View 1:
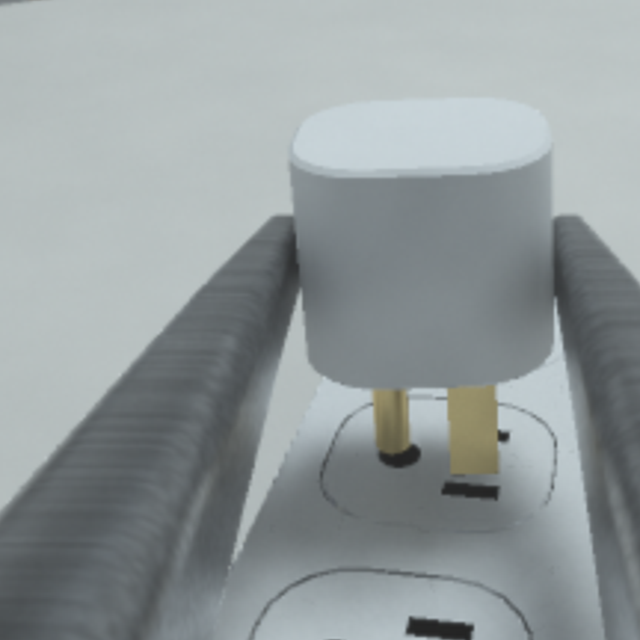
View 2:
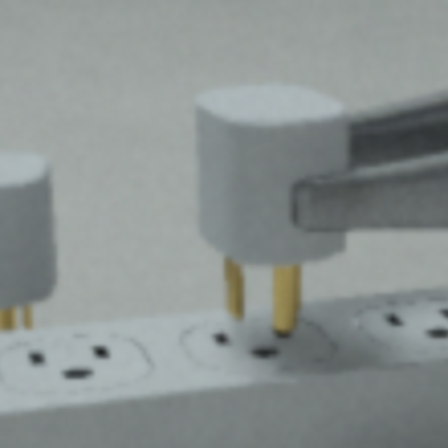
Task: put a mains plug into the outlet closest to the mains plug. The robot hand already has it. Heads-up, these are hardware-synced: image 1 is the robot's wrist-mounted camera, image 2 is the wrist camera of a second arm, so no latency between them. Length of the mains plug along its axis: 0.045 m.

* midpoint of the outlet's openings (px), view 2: [257, 343]
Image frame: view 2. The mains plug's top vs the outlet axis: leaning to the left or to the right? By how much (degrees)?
1° right
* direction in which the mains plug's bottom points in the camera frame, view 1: [0.04, 0.94, 0.35]
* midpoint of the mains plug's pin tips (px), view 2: [273, 319]
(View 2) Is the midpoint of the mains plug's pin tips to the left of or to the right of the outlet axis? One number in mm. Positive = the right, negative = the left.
3.3
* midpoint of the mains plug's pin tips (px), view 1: [436, 444]
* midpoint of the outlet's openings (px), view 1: [440, 458]
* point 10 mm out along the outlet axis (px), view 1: [440, 397]
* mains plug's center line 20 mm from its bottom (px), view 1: [429, 314]
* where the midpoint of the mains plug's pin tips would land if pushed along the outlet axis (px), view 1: [436, 473]
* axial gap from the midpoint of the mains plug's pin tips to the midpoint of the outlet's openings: 4.7 mm
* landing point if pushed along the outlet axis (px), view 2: [273, 341]
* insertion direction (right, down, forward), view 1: [0.00, 0.94, 0.35]
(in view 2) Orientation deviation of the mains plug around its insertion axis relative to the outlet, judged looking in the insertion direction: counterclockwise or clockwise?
counterclockwise
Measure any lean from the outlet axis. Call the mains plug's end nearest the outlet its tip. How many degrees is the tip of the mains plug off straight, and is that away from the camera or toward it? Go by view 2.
2°, away from the camera
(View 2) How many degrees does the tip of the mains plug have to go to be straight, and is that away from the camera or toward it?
2°, toward the camera
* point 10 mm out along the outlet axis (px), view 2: [256, 297]
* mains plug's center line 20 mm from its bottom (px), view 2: [272, 226]
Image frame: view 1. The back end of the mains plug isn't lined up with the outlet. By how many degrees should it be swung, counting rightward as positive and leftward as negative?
+2°
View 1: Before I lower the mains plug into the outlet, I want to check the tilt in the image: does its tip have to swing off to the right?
No
